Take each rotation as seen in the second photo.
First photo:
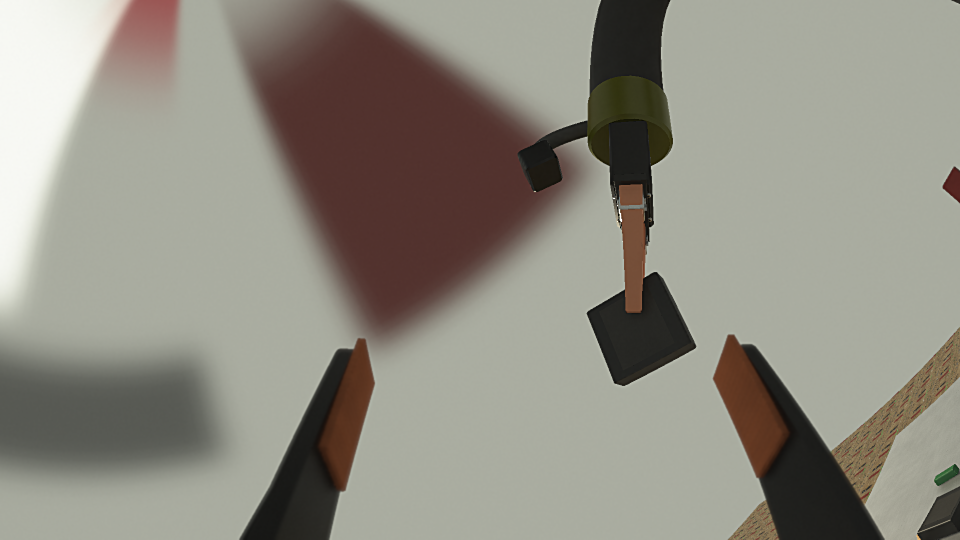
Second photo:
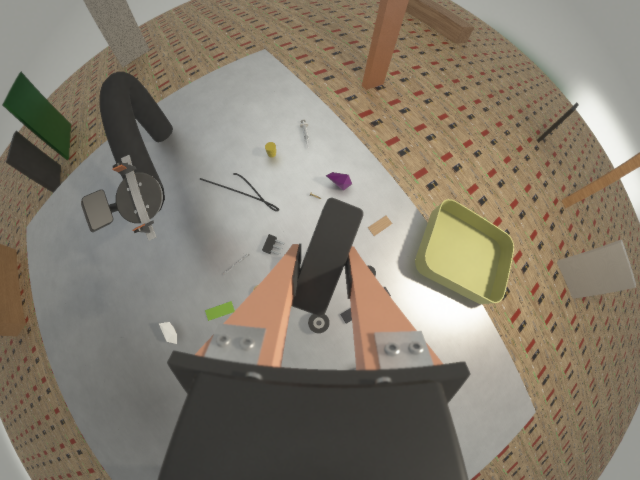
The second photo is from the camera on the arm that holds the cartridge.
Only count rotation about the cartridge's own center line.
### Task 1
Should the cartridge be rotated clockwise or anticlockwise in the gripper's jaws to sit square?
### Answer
anticlockwise

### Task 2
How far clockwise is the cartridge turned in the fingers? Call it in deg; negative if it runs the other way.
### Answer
19
